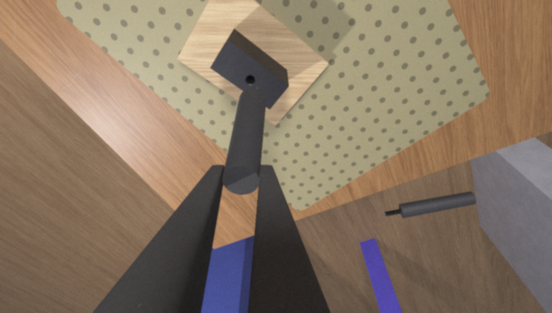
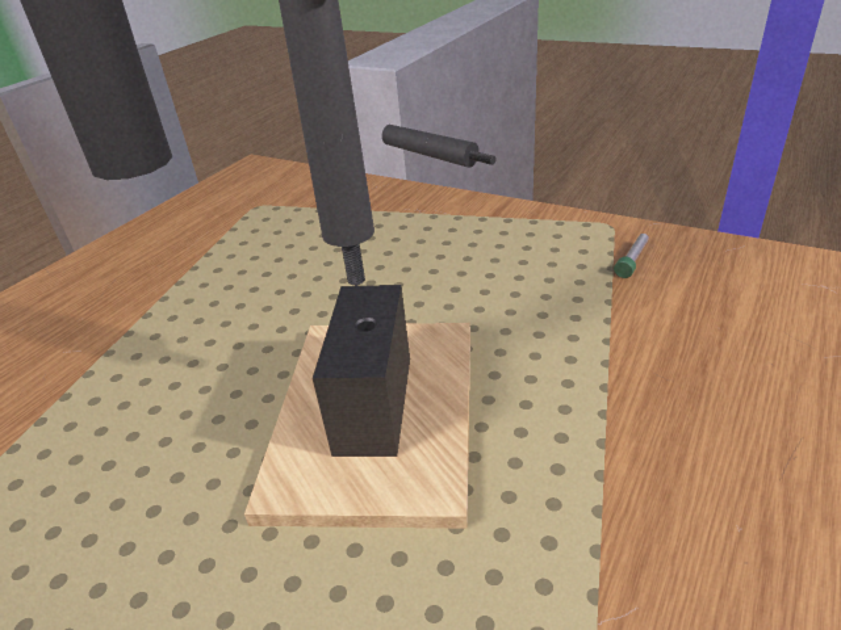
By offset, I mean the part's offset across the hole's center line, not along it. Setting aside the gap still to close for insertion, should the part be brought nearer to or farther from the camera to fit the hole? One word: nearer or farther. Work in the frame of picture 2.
nearer
